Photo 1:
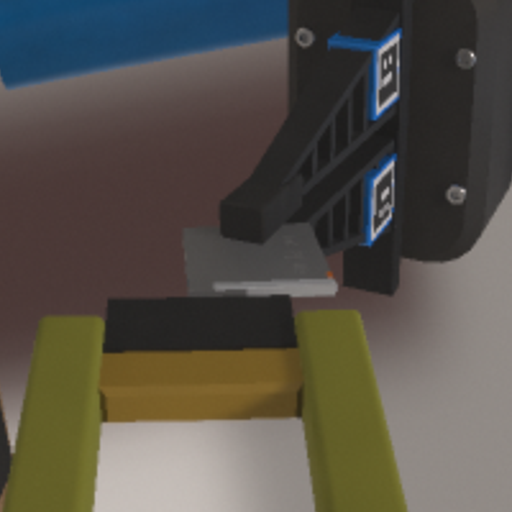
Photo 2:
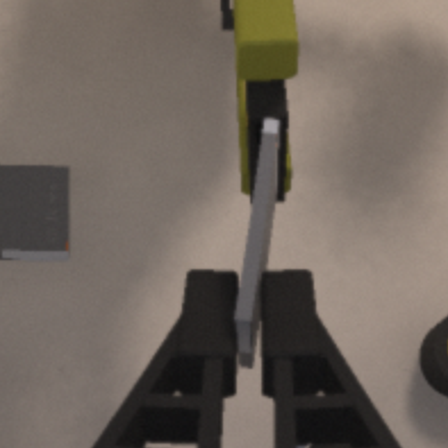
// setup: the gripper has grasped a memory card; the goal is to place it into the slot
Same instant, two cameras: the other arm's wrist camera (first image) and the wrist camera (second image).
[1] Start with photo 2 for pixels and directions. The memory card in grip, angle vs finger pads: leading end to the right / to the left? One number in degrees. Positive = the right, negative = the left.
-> 7
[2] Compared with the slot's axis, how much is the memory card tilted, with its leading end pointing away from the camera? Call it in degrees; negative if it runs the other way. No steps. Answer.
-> -2
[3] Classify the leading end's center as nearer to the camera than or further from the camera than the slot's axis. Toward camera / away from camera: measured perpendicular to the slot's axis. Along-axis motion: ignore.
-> nearer
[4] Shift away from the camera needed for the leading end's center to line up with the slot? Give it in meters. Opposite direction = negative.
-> 0.0103
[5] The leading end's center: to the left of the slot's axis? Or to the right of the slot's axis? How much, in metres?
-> 0.0006 m right
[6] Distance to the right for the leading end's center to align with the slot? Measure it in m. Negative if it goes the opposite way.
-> -0.0006
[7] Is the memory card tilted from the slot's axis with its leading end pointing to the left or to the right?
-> right
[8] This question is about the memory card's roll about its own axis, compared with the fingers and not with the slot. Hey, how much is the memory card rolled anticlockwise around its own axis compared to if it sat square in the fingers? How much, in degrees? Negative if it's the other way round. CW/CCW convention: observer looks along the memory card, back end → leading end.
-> 0
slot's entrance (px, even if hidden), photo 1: (199, 314)
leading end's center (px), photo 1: (262, 293)
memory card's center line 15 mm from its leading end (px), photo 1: (254, 261)
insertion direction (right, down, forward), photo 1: [0.02, 0.42, -0.91]
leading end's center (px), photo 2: (271, 159)
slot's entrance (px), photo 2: (268, 164)
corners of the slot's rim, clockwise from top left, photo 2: (256, 122), (280, 121), (278, 199), (257, 200)
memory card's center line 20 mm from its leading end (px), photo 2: (255, 272)
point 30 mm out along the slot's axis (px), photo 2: (279, 321)
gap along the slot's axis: 0.0057 m
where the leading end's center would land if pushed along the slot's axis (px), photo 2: (269, 131)
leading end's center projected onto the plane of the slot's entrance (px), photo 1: (265, 312)
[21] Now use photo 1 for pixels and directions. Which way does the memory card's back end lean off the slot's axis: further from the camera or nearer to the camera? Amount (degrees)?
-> 10° further
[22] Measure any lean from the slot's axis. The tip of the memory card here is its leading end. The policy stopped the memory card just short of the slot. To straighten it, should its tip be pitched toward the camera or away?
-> Its tip should be pitched away from the camera.
